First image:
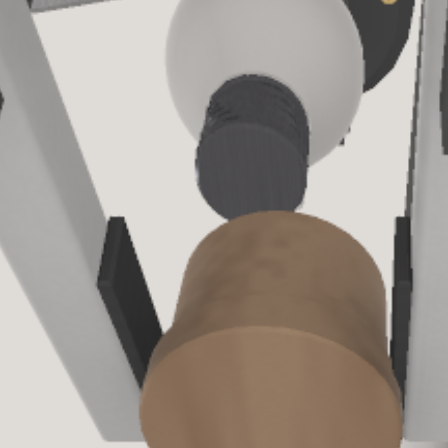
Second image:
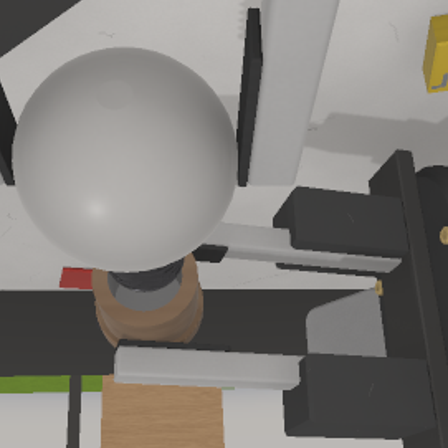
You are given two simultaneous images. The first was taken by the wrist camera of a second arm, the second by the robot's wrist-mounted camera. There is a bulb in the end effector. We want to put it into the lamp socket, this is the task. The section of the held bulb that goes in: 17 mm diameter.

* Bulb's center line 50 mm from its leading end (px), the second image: [119, 116]
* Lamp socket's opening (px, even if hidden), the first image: [285, 302]
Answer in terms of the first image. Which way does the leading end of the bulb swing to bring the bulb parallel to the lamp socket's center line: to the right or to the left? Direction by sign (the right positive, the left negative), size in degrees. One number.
-1
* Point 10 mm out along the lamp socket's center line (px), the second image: [142, 259]
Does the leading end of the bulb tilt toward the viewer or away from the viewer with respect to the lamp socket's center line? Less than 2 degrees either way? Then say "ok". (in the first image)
ok
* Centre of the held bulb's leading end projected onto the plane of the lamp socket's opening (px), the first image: [232, 288]
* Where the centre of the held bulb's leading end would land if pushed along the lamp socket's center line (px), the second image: [153, 300]
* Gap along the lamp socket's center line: 26.9 mm
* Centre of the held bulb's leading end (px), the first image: [250, 179]
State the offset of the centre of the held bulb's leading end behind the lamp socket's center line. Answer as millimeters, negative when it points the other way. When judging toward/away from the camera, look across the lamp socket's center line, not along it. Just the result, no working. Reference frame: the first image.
-0.8
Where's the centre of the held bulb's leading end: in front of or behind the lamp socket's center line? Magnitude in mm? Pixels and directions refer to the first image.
In front, 0.8 mm
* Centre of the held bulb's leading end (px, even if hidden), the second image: [145, 256]
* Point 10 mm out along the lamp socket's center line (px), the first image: [289, 258]
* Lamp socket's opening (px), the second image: [144, 275]
